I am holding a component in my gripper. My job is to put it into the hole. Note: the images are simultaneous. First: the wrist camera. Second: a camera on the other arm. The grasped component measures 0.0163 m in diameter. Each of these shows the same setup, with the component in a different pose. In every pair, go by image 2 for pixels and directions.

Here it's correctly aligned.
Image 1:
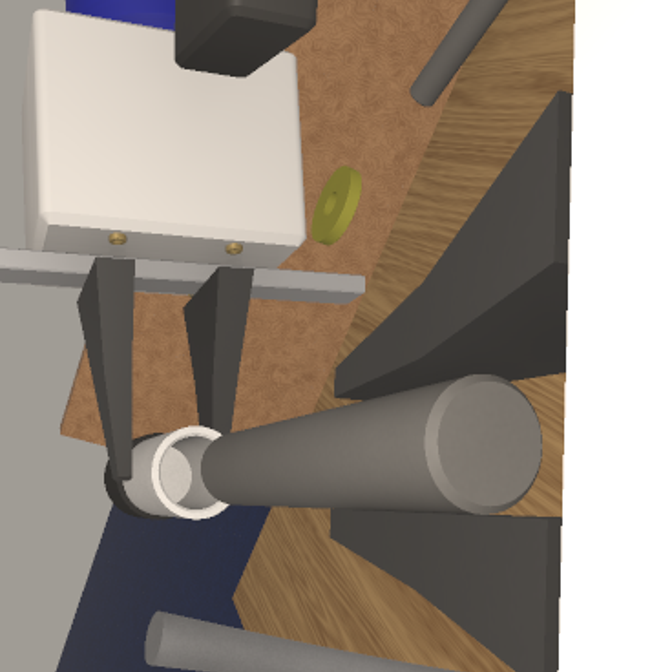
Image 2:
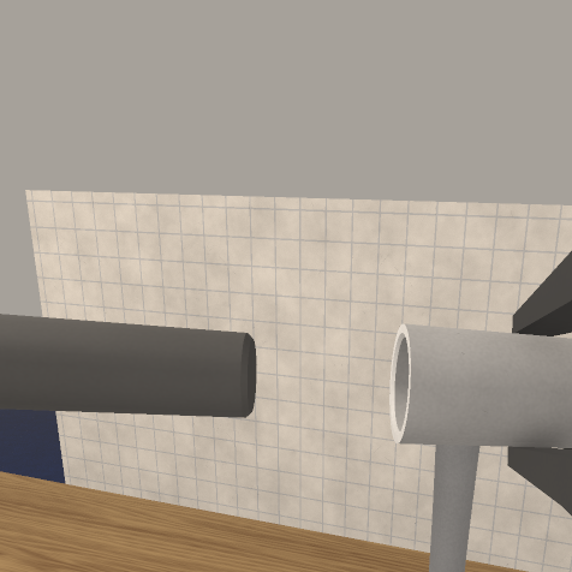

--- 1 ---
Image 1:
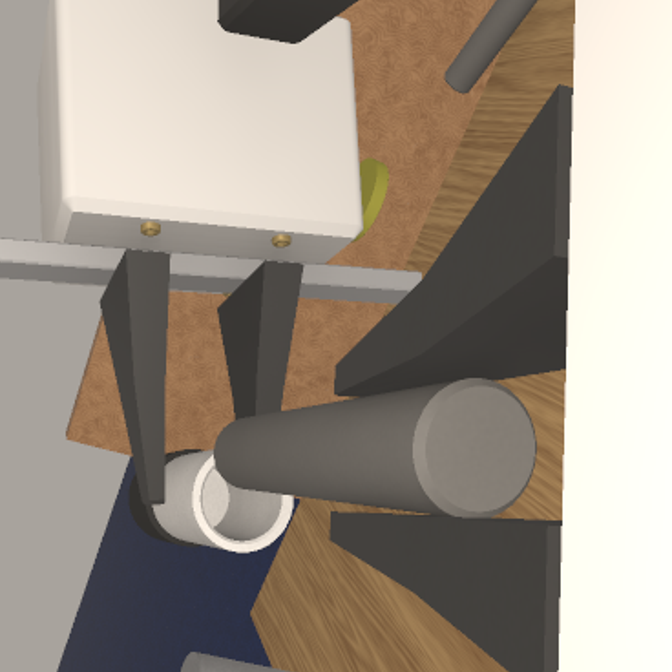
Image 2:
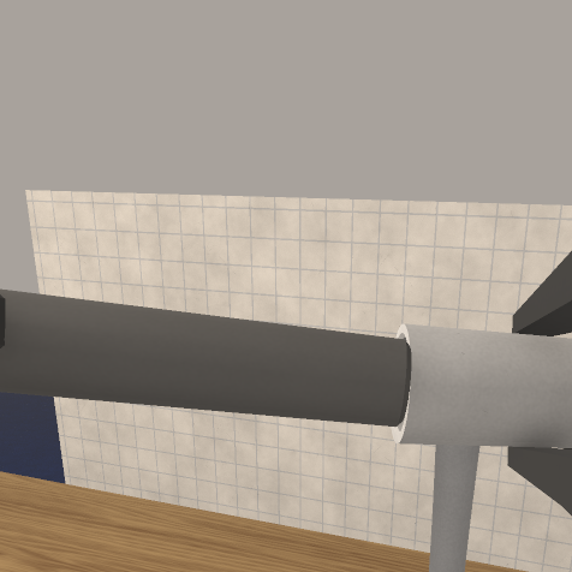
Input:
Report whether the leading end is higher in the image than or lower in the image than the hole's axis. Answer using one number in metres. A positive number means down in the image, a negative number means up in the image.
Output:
-0.0001
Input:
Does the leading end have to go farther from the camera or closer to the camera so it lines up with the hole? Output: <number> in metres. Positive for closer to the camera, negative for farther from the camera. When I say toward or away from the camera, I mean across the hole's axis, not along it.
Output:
-0.0102
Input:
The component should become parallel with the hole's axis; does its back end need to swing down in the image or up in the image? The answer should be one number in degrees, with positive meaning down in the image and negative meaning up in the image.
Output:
3
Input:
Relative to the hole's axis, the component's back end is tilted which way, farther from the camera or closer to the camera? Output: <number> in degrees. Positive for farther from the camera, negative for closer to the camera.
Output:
3
